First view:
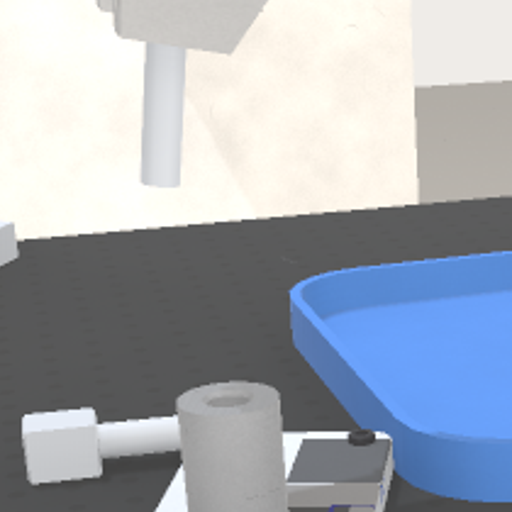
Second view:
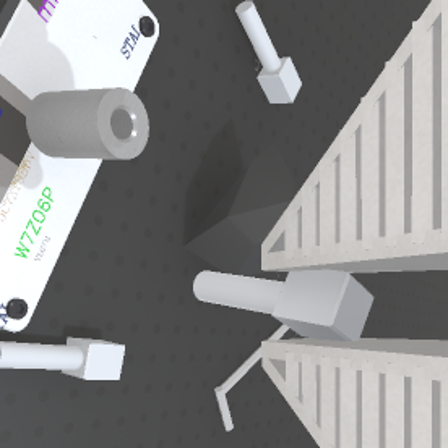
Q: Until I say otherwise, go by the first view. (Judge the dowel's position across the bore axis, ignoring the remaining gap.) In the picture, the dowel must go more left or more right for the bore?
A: More right

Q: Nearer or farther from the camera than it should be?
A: farther

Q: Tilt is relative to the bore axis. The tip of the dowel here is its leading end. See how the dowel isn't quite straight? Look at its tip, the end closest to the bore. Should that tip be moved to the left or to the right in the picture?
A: Right

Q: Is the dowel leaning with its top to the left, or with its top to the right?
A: Top to the right
